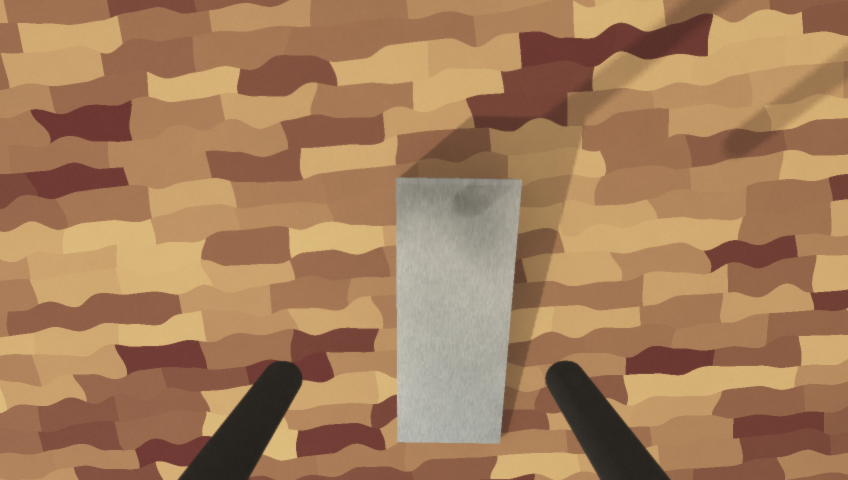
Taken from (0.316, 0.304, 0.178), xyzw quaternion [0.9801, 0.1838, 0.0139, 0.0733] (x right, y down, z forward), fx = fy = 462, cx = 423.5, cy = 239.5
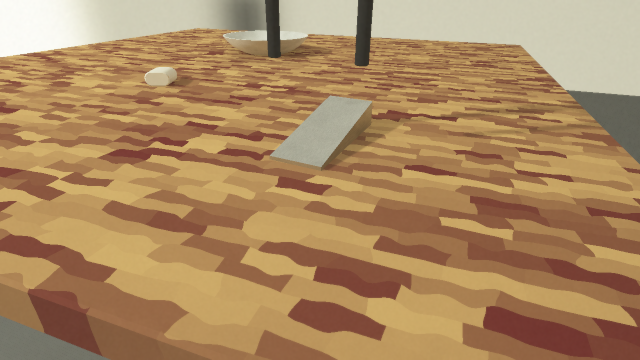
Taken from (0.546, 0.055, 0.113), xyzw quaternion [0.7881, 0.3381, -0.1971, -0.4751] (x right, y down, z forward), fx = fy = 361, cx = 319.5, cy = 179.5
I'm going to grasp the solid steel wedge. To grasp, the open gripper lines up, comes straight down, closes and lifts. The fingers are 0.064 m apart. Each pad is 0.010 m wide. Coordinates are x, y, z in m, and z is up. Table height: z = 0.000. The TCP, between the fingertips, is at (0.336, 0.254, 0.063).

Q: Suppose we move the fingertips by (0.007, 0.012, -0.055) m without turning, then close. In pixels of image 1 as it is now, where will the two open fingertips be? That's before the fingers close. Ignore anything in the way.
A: (368, 290) and (536, 290)

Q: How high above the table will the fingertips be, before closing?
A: 0.008 m

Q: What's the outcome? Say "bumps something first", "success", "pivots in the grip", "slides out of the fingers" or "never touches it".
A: success

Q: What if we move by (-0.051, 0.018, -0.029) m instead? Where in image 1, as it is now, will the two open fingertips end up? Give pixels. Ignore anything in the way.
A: (194, 230) and (396, 230)
